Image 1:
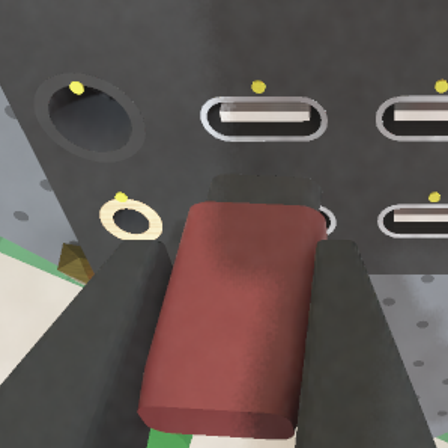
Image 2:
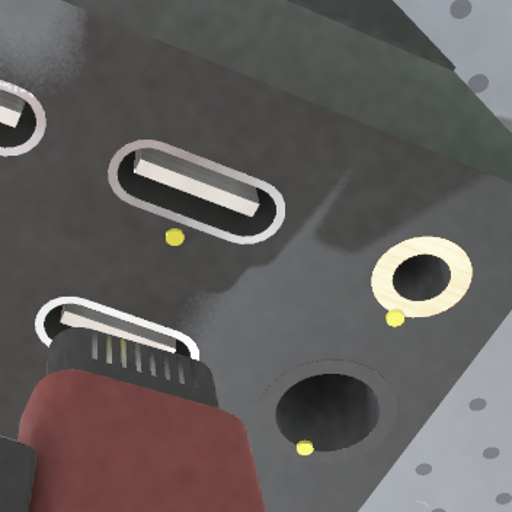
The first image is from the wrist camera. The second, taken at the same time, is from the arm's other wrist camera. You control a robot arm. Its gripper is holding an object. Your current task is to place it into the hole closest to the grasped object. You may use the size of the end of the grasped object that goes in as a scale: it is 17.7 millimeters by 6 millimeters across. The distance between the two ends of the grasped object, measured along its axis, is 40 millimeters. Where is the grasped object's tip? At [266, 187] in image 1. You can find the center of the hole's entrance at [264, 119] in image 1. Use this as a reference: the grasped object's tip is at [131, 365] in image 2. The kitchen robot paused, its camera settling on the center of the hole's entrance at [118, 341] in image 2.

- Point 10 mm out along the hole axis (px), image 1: [256, 160]
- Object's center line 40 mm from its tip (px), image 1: [217, 422]
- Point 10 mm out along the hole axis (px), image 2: [111, 420]
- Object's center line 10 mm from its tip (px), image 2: [137, 455]
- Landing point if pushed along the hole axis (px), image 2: [135, 300]
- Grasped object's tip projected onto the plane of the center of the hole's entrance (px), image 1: [272, 151]

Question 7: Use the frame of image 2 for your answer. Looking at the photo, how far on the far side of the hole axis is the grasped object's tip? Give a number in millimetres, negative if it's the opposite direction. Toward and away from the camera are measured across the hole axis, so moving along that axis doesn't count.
-6.2

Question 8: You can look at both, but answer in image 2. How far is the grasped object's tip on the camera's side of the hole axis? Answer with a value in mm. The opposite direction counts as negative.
6.2

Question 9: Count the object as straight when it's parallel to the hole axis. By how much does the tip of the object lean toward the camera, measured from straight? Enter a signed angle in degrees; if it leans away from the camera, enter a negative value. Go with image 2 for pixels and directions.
-4.0°

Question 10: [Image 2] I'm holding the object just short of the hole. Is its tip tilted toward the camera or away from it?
Away from the camera.

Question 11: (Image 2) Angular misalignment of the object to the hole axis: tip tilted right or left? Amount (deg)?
Left, 5.2 deg

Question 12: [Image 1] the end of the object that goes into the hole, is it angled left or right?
right
